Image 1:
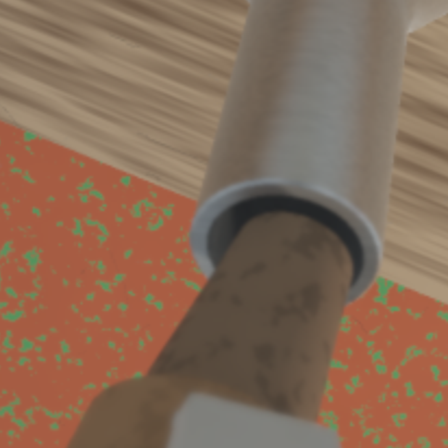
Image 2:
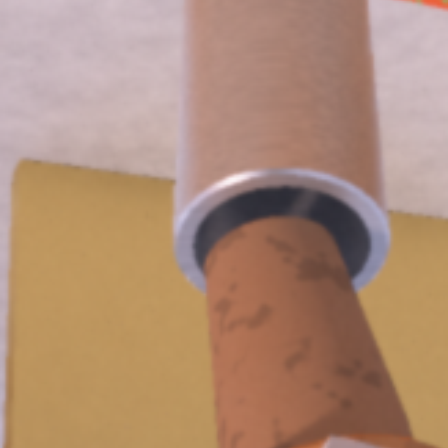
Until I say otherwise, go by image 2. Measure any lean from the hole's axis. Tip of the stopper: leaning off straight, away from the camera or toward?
Toward
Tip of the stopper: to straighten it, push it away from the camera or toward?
Away
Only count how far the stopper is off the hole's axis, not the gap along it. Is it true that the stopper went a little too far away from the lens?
Yes
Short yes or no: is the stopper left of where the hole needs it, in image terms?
Yes
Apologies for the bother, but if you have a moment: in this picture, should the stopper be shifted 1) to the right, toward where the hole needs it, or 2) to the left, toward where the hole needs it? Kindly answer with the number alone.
1
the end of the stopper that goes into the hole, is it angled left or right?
left
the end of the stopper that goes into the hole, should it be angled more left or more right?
right
